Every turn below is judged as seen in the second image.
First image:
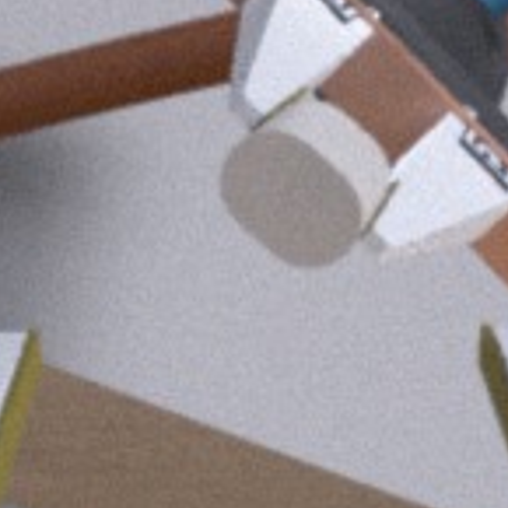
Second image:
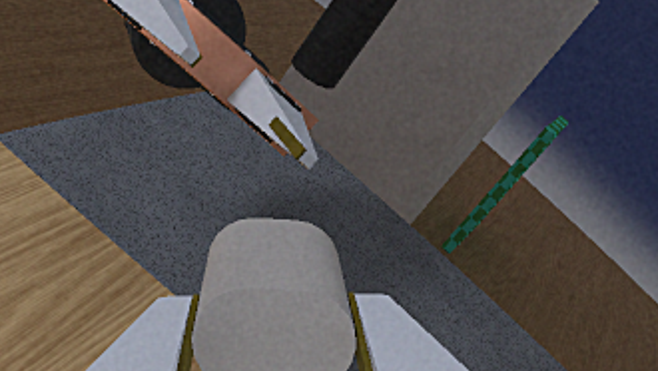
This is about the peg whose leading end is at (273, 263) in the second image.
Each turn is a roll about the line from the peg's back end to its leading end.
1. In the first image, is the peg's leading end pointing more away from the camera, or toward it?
toward
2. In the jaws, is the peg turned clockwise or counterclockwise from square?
clockwise
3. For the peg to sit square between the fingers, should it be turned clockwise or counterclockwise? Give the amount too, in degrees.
counterclockwise, 4°
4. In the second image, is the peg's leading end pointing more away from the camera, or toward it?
away
